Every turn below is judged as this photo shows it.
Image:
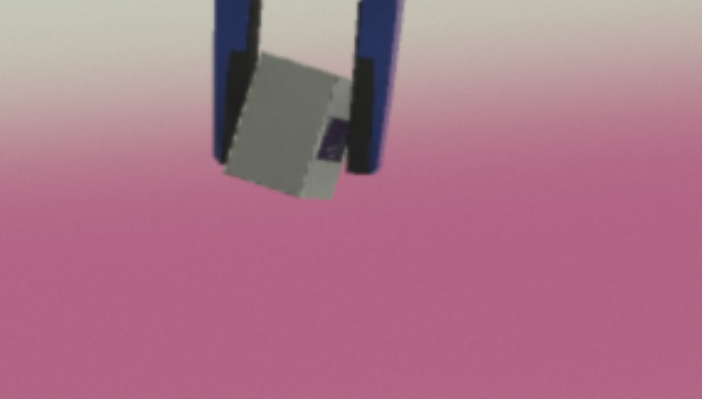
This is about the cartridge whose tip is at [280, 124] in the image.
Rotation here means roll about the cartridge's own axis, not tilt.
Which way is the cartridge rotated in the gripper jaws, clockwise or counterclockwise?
Clockwise
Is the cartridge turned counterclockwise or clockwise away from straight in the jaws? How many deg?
14 degrees clockwise
